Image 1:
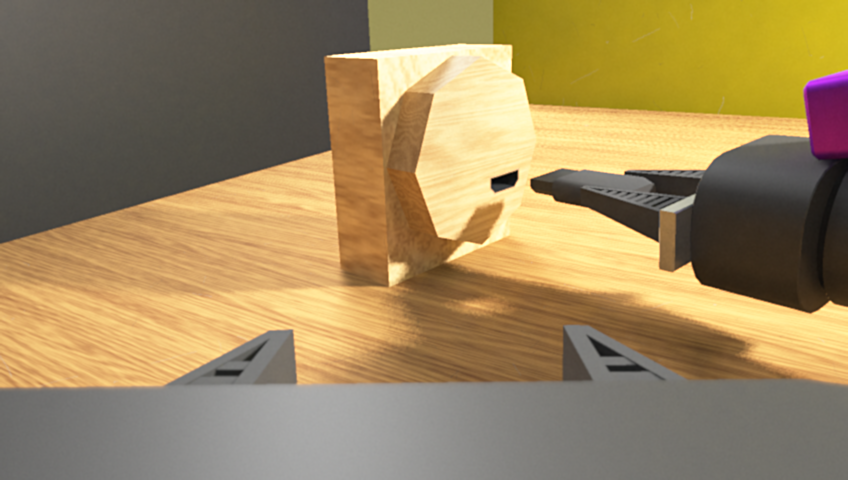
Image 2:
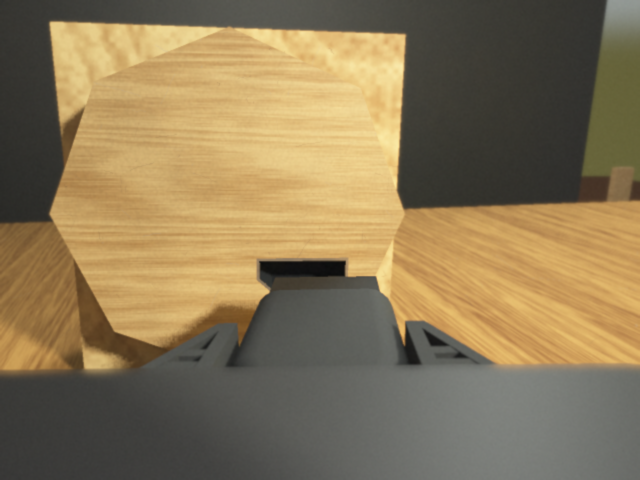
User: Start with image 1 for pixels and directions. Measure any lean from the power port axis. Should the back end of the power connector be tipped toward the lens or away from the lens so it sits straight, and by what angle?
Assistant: Away from the lens, 8.1°

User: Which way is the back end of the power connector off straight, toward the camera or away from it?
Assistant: Toward the camera, by 8.1°.

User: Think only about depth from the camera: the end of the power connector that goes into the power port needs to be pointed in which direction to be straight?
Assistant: Toward the camera

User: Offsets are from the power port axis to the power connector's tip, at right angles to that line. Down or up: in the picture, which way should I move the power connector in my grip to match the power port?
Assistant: down

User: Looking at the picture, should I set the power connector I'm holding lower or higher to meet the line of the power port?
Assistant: lower

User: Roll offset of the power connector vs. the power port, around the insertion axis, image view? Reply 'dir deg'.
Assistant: ccw 2.8

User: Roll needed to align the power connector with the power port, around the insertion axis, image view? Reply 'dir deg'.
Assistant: cw 2.8

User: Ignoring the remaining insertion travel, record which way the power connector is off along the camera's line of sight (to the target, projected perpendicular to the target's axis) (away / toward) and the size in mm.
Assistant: Away, 3 mm
